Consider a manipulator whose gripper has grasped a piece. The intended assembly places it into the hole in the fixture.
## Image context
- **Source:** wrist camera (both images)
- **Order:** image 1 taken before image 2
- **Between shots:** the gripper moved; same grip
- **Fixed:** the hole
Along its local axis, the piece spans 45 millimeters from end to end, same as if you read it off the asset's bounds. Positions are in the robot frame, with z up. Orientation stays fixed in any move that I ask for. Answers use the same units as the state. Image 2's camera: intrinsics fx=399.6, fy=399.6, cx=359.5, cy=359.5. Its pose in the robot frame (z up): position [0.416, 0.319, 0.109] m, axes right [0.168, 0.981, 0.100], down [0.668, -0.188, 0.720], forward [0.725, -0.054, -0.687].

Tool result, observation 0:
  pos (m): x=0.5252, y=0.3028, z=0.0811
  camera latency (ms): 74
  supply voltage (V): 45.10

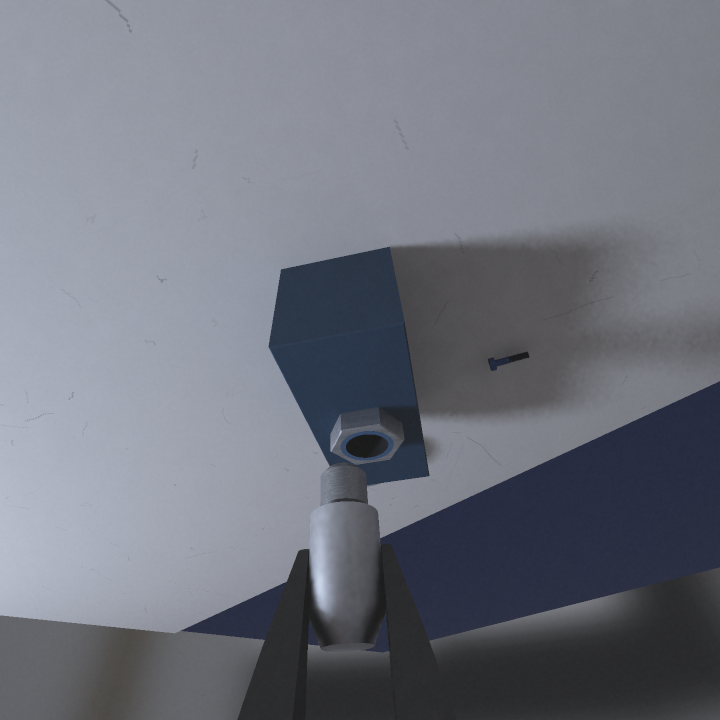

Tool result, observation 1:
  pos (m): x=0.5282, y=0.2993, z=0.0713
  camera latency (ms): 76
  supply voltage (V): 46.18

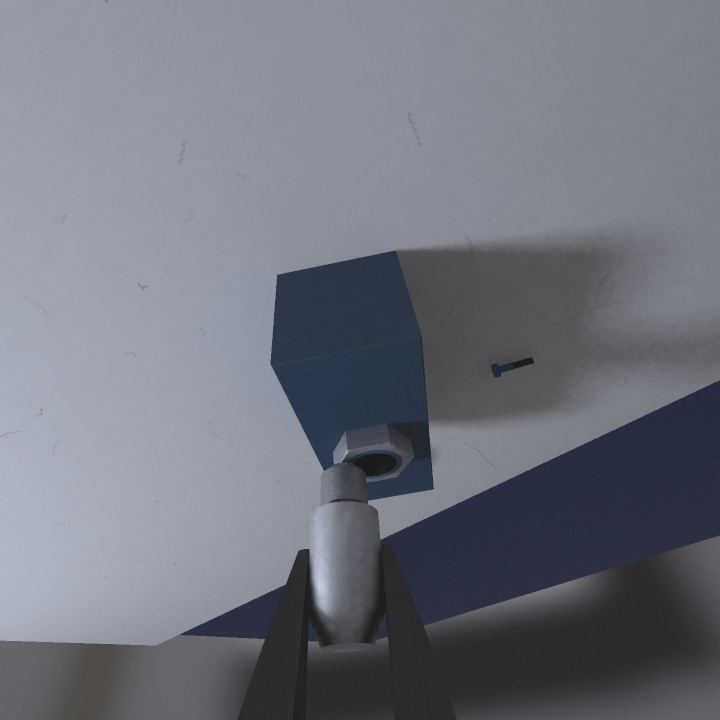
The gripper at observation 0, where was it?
x=0.5252, y=0.3028, z=0.0811
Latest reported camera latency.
76 ms
